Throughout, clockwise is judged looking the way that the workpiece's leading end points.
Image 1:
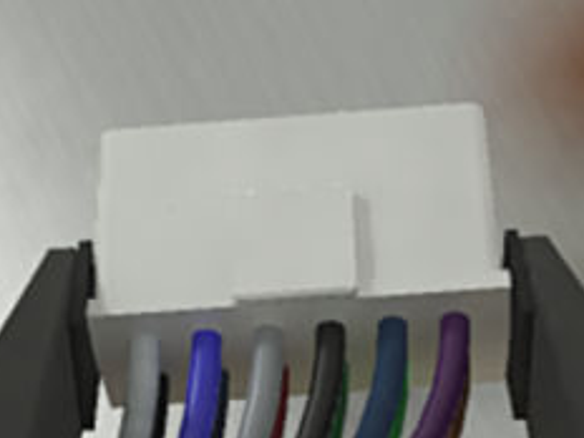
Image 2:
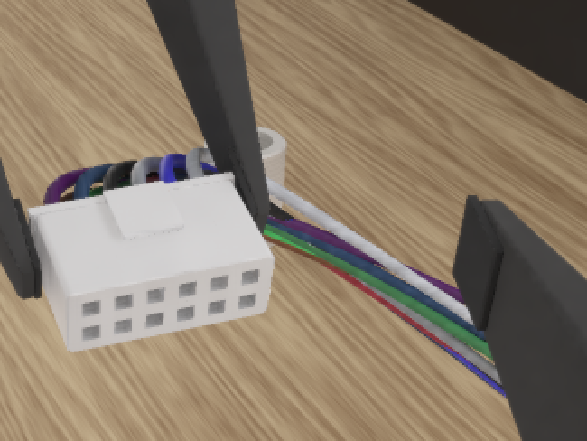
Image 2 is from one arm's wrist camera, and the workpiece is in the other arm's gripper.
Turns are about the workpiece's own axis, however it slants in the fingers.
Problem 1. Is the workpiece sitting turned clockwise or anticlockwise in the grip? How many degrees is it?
4° anticlockwise
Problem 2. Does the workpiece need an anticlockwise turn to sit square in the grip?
No
